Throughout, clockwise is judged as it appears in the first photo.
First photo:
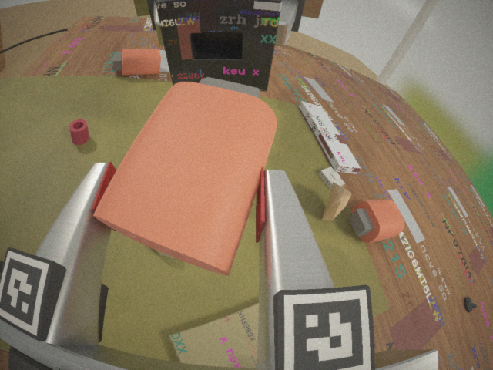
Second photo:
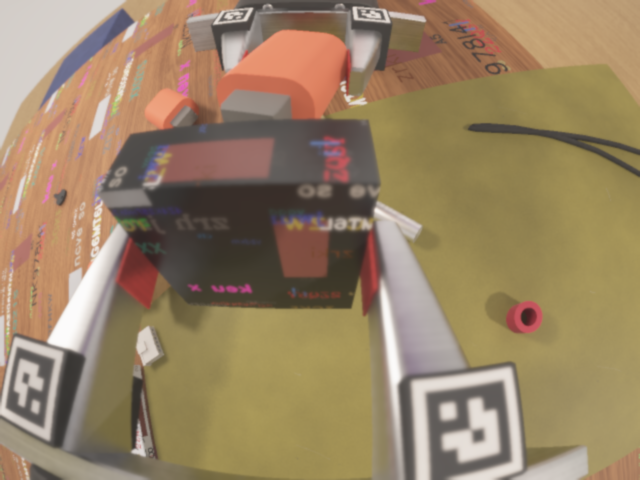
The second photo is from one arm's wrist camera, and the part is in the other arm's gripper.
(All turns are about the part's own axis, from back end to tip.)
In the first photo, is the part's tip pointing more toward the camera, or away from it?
away
